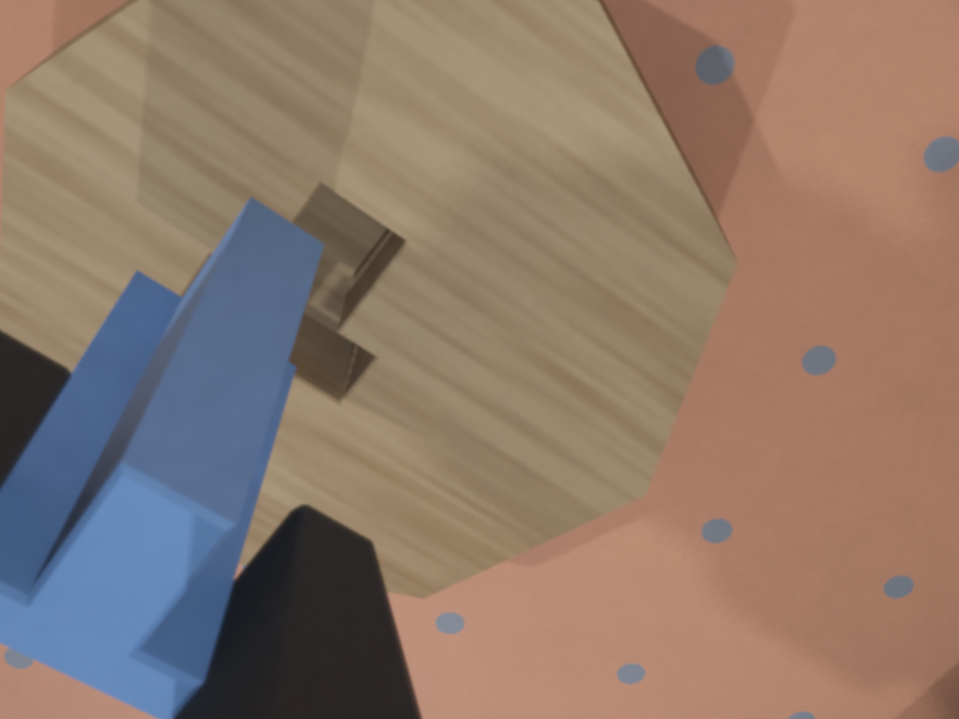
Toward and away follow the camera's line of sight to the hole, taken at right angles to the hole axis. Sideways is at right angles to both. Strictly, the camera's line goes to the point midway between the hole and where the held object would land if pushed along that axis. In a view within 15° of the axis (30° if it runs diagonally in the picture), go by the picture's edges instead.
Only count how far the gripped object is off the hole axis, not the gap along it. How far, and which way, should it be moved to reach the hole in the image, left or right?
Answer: 5 mm right
